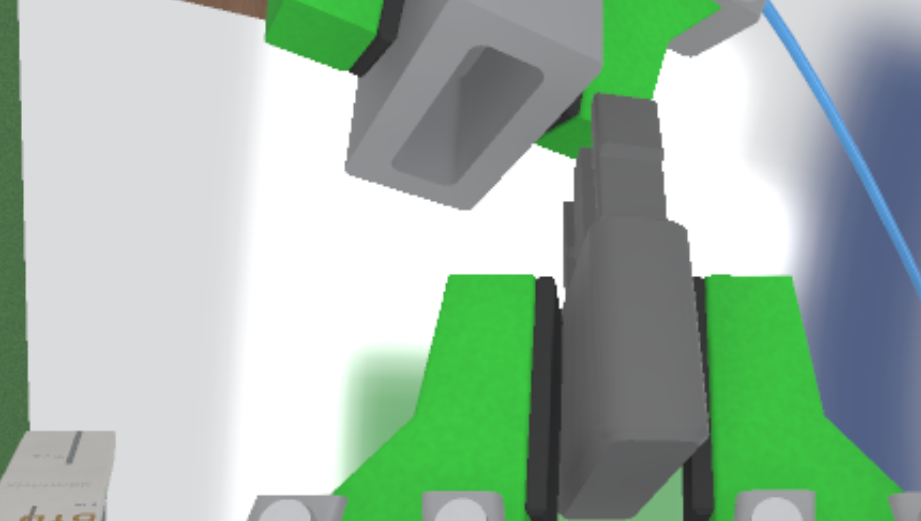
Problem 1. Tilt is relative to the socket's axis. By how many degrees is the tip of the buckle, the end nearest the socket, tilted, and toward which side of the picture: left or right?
2° to the left
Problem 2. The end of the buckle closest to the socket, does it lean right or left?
It leans left.
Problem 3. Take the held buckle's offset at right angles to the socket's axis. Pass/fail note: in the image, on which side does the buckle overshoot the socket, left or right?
Right
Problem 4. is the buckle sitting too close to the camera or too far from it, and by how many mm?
too far from the camera, 4 mm
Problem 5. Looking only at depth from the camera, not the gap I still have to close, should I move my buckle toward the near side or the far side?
Toward the near side.
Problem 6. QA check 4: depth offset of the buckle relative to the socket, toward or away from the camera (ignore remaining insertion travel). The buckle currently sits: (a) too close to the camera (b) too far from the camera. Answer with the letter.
b
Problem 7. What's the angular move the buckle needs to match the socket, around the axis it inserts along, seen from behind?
20 degrees clockwise
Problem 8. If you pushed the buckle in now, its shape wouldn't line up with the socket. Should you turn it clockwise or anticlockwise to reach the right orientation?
Turn it clockwise.
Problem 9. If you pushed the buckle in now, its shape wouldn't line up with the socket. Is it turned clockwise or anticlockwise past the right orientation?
It's turned anticlockwise past it.
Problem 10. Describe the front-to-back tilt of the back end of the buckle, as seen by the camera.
Leaning toward the camera
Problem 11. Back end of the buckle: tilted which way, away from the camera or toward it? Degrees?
Toward the camera, 4°
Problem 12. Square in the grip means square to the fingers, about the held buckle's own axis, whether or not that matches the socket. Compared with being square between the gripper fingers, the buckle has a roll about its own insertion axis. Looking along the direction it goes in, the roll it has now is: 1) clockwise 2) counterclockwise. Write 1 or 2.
1
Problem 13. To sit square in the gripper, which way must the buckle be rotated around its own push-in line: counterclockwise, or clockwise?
It must be rotated counterclockwise, by 13 degrees.
